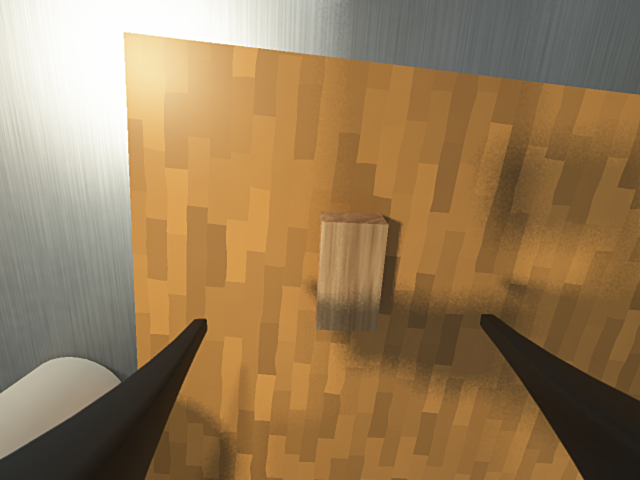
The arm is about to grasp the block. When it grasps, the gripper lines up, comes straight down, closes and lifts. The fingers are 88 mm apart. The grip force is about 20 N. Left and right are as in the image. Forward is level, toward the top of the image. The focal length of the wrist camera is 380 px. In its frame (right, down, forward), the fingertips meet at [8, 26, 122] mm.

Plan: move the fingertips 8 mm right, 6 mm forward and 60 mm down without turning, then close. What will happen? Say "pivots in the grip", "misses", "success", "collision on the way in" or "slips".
success

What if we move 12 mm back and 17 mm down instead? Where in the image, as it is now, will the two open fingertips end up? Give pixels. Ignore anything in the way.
[221, 328] and [457, 324]

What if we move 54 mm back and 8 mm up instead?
[215, 473] and [469, 467]

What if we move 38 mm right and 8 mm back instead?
[327, 343] and [592, 339]

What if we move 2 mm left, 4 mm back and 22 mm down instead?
[217, 304] and [449, 300]
